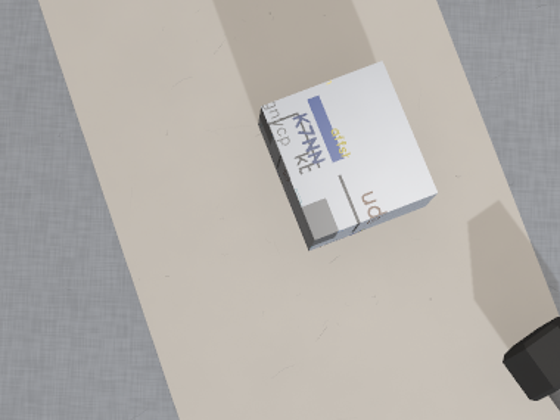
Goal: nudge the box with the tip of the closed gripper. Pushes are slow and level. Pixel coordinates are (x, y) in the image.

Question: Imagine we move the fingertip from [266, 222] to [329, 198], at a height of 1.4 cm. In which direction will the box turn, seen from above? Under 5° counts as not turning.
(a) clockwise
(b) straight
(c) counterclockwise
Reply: c
